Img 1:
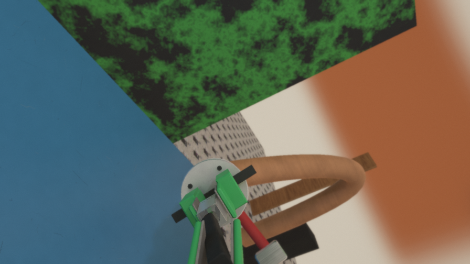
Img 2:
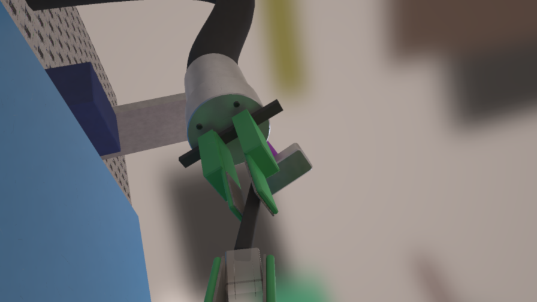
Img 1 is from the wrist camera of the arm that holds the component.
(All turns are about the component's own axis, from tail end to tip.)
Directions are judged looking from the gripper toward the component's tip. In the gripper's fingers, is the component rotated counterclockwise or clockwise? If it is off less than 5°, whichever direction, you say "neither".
counterclockwise
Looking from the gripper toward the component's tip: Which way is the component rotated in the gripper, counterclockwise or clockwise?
counterclockwise
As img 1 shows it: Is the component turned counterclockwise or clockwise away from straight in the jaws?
counterclockwise
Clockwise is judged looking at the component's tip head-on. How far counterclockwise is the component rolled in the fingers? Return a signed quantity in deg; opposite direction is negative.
-32
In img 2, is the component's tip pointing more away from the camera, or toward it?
toward
